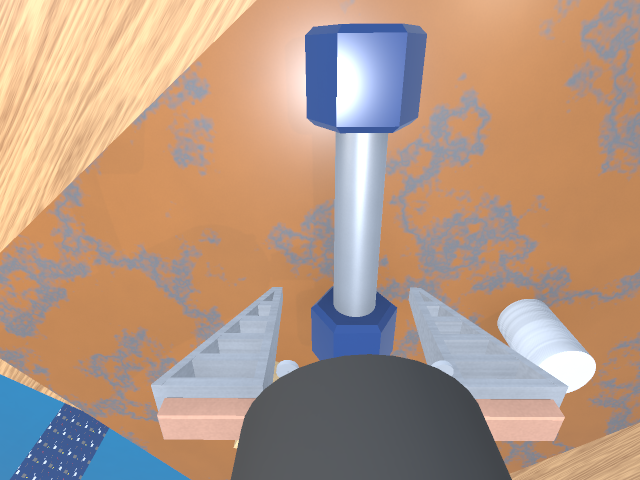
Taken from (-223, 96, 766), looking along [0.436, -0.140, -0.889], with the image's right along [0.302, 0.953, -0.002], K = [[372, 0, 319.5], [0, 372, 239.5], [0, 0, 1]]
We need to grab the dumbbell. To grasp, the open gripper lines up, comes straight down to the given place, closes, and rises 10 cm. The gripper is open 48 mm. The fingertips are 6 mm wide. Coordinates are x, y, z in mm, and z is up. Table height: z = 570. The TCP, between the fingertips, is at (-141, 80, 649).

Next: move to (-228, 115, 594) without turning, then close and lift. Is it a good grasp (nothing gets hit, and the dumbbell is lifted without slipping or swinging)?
No
